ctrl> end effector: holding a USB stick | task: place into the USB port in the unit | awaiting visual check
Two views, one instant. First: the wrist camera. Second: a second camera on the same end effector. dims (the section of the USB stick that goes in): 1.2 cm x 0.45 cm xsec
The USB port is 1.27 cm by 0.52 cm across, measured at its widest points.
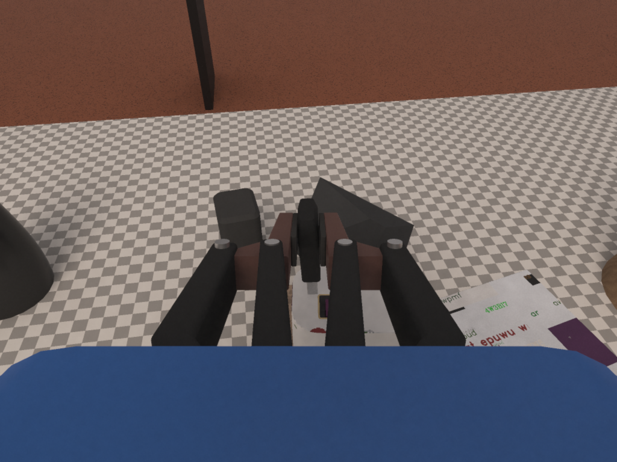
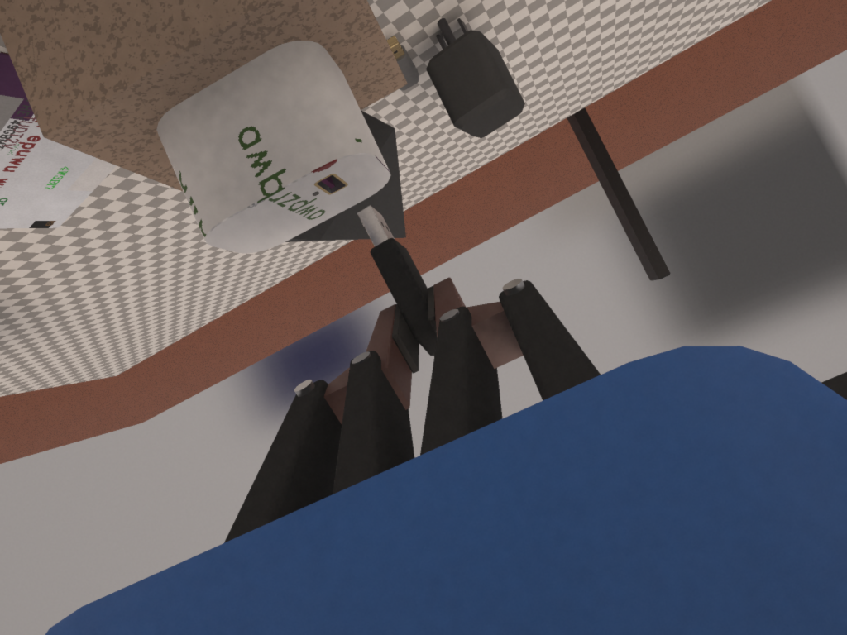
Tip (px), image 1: (312, 283)
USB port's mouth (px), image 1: (325, 306)
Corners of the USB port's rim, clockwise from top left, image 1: (319, 295), (330, 295), (331, 317), (319, 317)
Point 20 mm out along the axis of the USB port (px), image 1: (326, 277)
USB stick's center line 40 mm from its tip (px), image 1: (307, 219)
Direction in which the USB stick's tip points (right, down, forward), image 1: [0.05, 0.70, 0.72]
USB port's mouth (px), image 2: (331, 184)
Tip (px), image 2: (369, 213)
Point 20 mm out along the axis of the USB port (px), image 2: (360, 245)
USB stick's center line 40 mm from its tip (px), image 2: (432, 334)
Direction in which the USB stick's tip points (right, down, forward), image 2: [-0.46, -0.87, 0.16]
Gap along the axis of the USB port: 12.0 mm
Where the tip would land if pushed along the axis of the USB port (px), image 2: (352, 177)
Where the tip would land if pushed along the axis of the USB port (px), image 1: (312, 300)

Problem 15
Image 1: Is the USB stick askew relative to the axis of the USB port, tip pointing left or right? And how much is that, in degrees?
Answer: Right, 3°

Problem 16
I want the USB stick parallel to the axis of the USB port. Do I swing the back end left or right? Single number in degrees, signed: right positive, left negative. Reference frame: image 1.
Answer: 3

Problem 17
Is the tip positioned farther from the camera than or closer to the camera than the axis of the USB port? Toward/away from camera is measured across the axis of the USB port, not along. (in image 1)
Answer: Farther

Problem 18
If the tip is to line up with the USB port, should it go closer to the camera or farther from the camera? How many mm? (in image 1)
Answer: Closer, 3.1 mm

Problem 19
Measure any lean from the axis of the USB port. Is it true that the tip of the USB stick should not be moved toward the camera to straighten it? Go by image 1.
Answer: No
